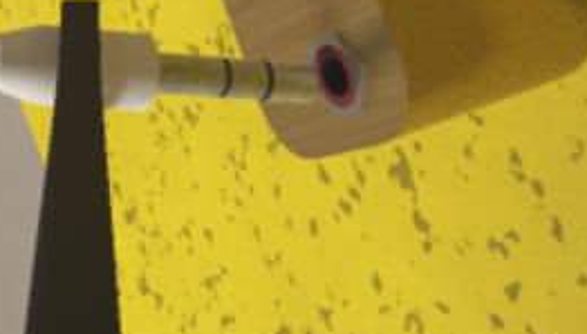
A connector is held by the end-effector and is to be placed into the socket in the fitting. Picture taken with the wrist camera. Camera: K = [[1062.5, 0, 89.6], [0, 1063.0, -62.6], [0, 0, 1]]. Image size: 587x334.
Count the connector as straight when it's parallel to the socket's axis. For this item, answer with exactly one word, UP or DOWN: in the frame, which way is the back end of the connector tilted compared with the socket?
UP
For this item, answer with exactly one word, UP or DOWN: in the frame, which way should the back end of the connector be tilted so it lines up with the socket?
DOWN
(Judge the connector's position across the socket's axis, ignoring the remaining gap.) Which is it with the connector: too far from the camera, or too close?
Too far from the camera, 1.8 mm.
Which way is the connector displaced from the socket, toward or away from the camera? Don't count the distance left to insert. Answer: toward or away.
away
